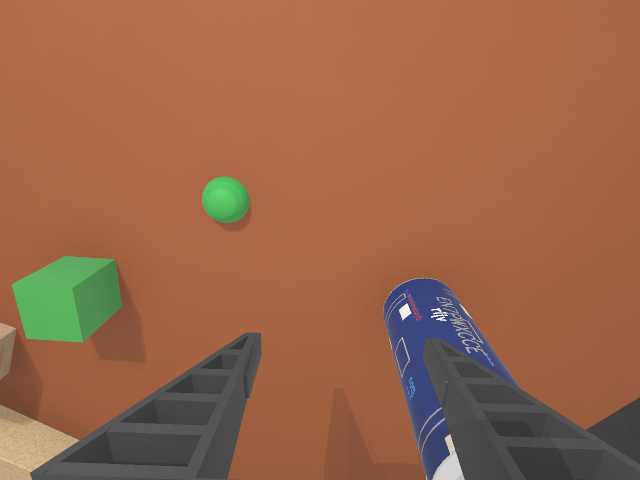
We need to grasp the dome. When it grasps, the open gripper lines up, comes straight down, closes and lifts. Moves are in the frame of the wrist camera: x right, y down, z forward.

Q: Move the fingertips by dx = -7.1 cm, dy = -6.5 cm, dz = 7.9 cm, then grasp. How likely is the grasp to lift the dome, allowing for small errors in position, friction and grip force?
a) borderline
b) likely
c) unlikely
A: a

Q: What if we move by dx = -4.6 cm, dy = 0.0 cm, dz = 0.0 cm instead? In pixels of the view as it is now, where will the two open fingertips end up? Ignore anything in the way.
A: (149, 343) and (310, 348)
